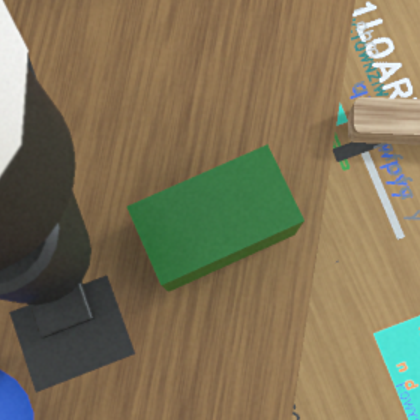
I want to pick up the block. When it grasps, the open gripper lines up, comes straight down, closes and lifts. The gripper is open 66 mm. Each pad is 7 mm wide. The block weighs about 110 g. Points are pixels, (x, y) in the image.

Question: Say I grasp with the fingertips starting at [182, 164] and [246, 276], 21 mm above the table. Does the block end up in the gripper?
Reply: Yes.
